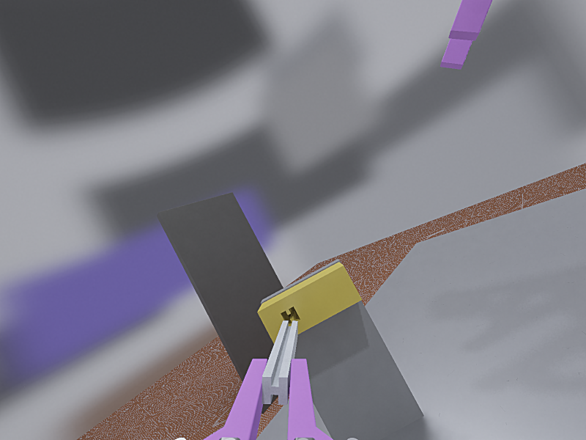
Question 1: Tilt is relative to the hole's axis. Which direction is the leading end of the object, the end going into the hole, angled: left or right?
right
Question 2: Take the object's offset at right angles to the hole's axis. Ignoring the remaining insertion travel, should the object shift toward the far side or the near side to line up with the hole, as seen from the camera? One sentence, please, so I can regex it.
It should shift toward the near side.
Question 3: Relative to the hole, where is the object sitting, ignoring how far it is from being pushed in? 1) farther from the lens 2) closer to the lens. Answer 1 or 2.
1
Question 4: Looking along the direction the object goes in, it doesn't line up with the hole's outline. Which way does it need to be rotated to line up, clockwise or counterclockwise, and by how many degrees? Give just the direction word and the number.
counterclockwise 28
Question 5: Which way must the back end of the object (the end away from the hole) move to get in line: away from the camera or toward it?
Away from the camera
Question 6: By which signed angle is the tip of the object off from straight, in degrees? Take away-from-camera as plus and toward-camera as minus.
+3°
